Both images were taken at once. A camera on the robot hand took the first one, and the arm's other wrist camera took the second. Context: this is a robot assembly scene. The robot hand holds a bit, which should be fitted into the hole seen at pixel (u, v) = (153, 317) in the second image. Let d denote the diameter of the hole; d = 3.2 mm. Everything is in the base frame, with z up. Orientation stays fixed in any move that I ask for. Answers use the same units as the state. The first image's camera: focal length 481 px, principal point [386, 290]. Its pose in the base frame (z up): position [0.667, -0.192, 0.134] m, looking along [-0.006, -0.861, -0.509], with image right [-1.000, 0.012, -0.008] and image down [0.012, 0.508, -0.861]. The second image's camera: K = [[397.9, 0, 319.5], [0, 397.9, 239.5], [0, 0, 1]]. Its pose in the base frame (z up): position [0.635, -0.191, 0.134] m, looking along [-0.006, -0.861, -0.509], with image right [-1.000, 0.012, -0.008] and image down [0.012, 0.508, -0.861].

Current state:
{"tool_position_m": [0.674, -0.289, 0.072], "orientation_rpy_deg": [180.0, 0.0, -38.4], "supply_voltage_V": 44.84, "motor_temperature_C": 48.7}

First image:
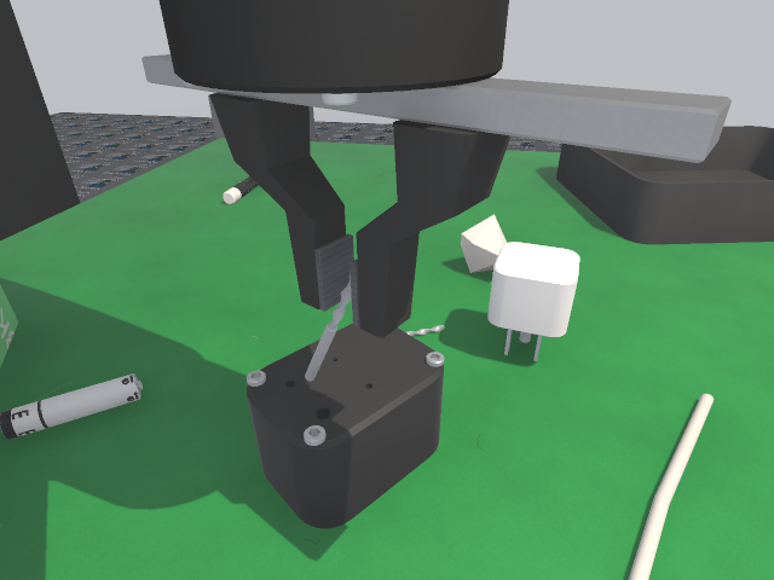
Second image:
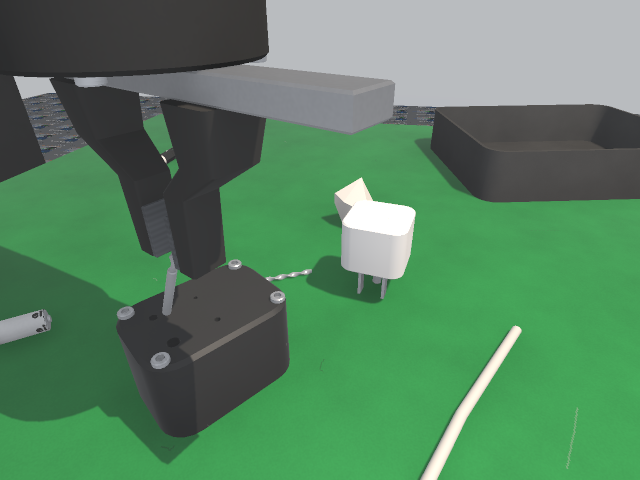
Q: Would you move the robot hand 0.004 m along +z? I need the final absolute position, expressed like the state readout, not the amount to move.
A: [0.674, -0.289, 0.076]
